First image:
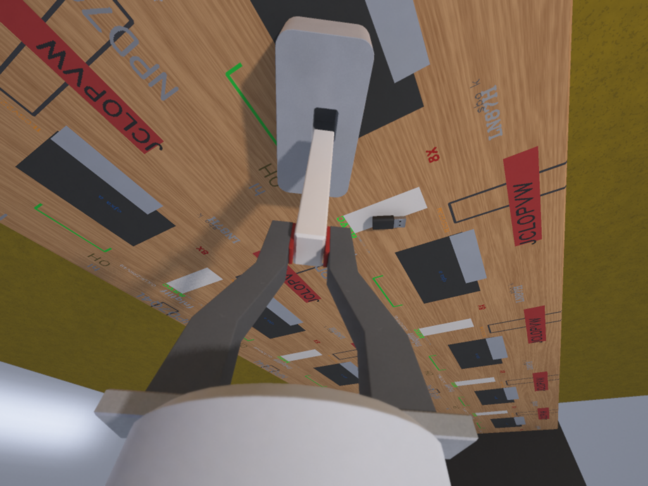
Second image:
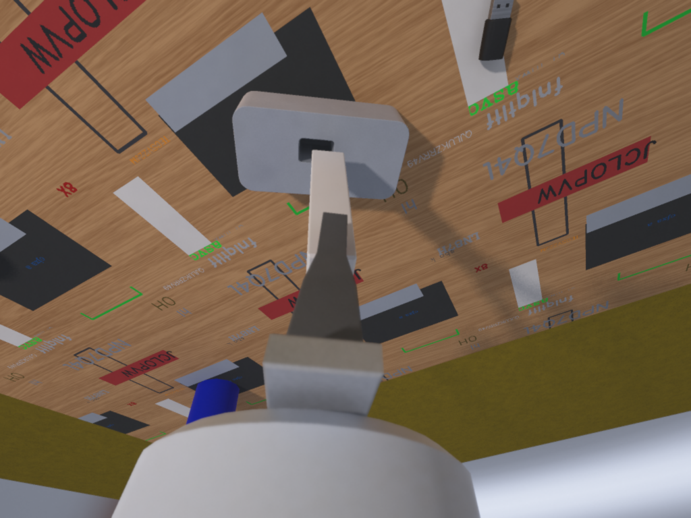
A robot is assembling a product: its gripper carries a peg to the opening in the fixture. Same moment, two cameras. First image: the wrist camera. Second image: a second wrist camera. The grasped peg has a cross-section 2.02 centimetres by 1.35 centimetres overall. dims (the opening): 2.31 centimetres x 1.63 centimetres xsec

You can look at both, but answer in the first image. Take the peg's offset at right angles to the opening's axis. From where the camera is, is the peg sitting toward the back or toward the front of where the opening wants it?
back
